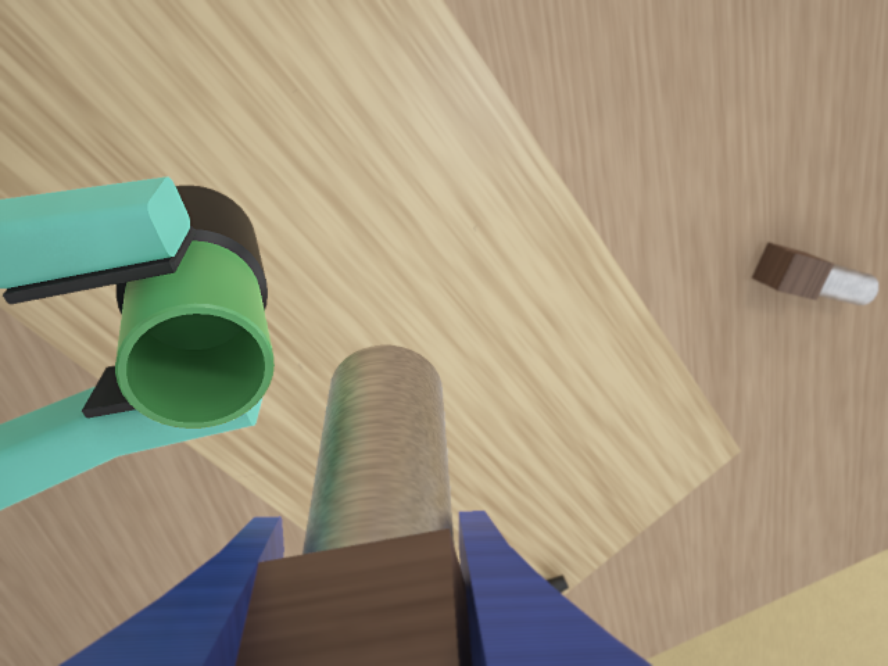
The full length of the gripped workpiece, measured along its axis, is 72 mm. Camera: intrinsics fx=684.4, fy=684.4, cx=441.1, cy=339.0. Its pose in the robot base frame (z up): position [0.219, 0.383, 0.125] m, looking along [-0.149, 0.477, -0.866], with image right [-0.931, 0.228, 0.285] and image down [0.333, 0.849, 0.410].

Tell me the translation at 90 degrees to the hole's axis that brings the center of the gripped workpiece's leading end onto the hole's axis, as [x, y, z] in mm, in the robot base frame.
[26.4, -14.5, 1.8]

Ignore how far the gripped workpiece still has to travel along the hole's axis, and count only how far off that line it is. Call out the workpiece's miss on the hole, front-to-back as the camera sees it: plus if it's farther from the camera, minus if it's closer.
+11.3 mm

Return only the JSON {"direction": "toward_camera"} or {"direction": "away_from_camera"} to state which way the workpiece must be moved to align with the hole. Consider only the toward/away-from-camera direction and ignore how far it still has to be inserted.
{"direction": "toward_camera"}

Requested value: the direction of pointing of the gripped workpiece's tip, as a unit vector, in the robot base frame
[-0.26, -0.05, -0.96]

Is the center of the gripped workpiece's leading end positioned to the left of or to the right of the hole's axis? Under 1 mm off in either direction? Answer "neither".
right

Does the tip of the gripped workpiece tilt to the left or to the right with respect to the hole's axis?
right

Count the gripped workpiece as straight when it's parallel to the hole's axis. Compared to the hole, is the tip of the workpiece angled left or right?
Right.

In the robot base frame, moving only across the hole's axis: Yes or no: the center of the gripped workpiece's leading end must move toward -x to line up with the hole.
no

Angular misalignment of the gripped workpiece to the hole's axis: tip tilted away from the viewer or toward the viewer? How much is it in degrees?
3° away

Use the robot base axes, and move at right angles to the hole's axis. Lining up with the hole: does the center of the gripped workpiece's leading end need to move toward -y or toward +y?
-y

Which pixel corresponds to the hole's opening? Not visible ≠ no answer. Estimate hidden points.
(197, 370)

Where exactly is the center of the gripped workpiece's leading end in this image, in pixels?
(386, 392)

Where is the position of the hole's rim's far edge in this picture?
(214, 420)

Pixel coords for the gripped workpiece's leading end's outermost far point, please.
(392, 436)

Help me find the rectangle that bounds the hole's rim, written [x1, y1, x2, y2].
[126, 313, 264, 422]

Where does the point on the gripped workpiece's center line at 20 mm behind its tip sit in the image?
(382, 474)

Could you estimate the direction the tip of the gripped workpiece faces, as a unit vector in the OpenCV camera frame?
[-0.04, -0.52, 0.85]

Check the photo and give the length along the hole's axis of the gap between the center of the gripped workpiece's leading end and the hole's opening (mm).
2.7

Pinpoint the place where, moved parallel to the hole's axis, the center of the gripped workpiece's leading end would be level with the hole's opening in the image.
(382, 383)
